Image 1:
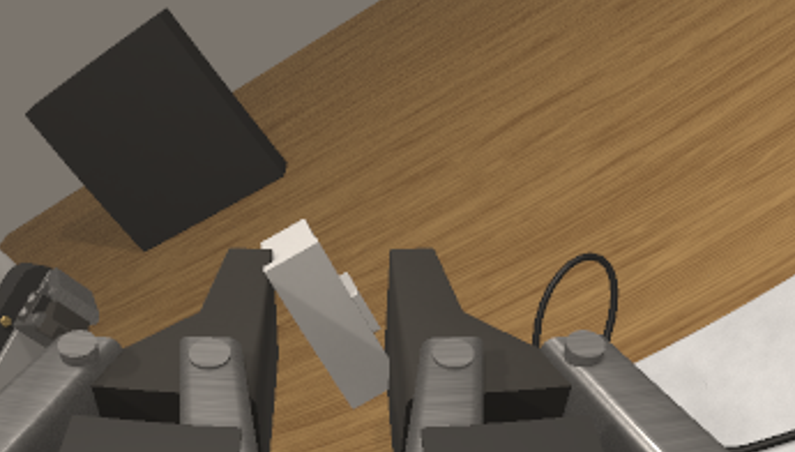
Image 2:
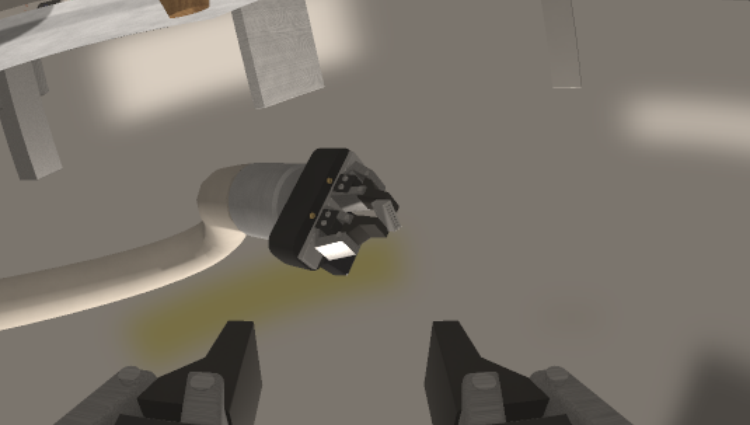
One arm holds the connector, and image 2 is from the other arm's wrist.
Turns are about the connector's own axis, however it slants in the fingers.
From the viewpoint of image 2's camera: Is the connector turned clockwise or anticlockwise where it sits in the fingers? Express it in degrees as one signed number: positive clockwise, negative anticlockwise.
29
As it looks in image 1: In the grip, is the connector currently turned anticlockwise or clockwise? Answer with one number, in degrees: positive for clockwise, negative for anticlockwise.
-29
